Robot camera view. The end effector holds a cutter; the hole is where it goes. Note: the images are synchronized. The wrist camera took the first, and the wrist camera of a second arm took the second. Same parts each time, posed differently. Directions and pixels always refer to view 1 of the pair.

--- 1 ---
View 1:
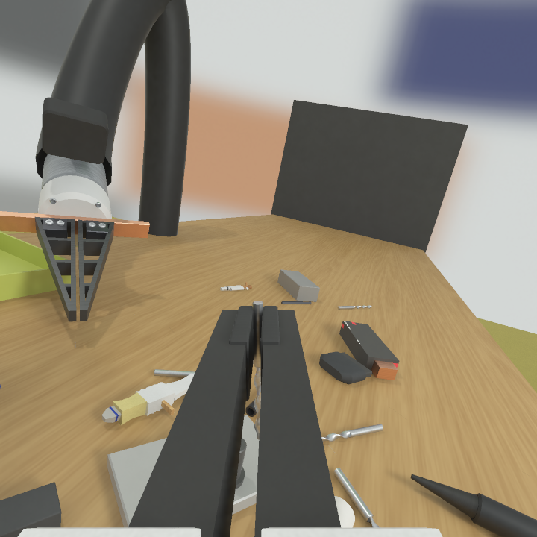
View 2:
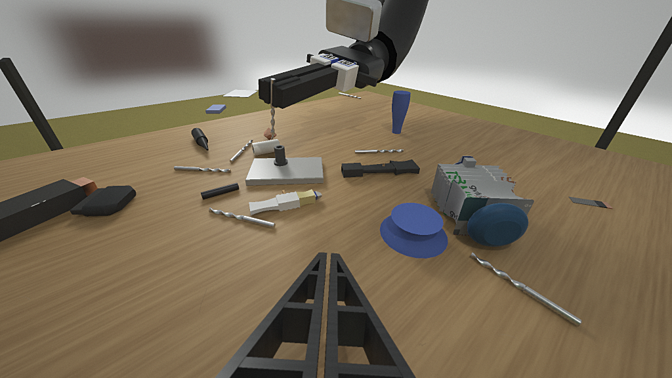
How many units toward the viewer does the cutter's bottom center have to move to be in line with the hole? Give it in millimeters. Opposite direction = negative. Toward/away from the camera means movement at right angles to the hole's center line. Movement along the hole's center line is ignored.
-0.9

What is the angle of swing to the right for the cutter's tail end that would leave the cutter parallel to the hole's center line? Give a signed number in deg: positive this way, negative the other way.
12

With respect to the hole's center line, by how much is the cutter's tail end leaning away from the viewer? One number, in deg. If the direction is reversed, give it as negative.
2
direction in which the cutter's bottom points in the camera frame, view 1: [0.00, 0.97, 0.23]
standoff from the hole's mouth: 7.1 mm

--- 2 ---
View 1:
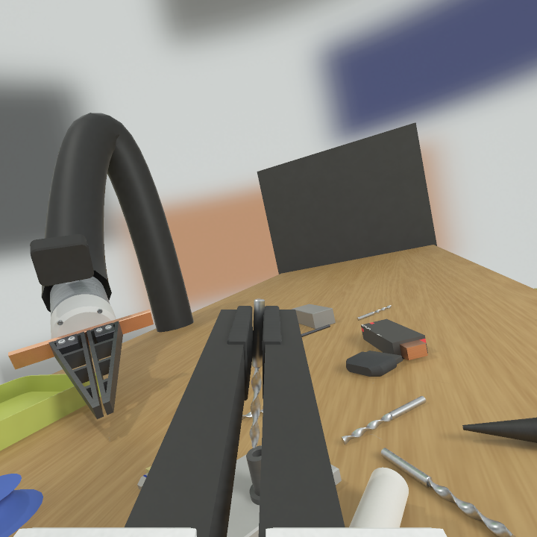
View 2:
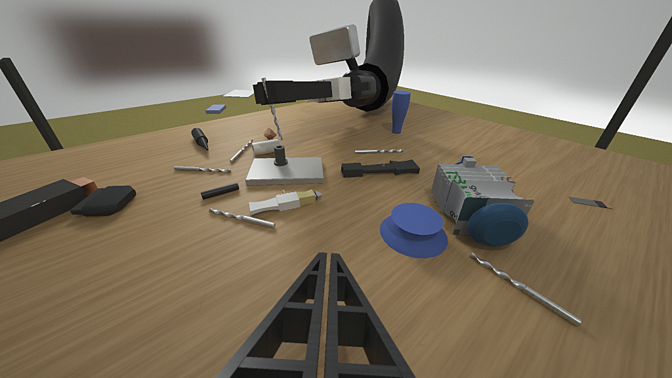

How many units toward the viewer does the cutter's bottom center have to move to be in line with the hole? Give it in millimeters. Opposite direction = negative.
-4.4

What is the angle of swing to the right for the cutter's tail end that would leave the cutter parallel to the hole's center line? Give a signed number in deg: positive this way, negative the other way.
-14

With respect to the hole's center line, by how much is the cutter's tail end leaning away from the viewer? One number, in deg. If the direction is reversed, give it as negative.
-3
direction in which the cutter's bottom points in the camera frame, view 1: [-0.04, 0.99, 0.09]
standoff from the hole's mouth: 6.0 mm

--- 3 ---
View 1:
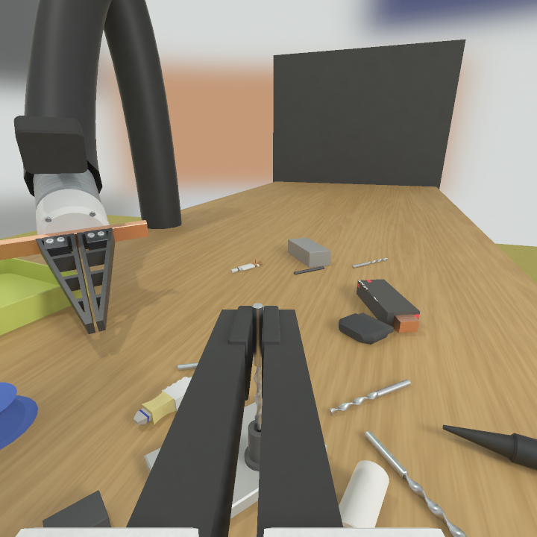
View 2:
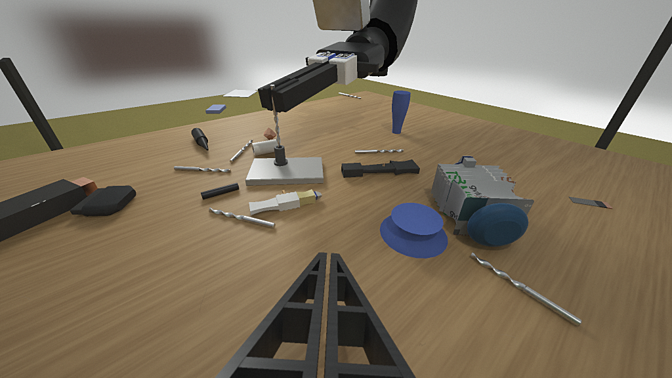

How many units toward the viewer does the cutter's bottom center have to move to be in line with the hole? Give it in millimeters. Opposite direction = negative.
0.0

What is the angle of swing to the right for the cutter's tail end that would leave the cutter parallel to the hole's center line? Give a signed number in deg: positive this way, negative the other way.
0

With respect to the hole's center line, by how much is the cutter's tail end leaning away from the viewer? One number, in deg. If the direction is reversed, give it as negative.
0
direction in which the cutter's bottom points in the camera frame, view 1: [0.00, 0.93, 0.37]
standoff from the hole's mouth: 0.2 mm

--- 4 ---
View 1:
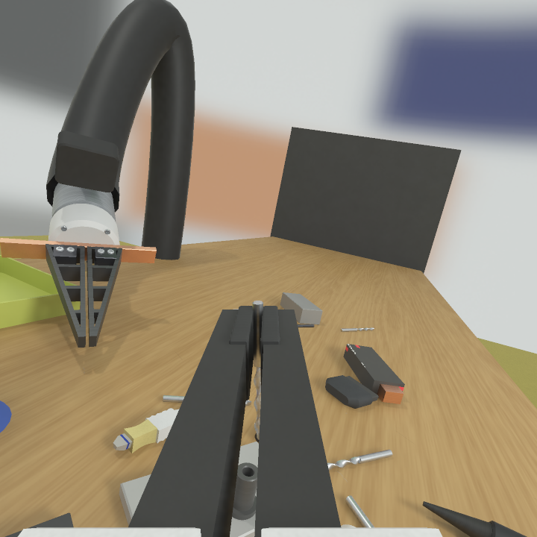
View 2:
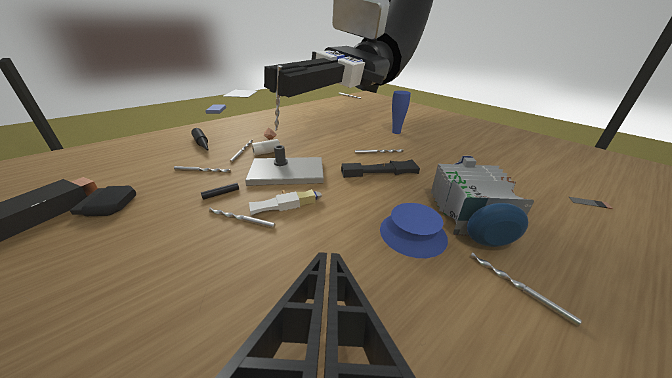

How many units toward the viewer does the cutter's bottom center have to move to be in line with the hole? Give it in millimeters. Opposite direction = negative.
0.2

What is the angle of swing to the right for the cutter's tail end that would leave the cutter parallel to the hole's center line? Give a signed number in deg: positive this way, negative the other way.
11

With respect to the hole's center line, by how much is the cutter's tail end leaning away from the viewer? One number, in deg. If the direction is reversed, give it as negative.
-2
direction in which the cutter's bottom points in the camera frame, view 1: [0.00, 0.97, 0.23]
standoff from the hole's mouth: 17.8 mm
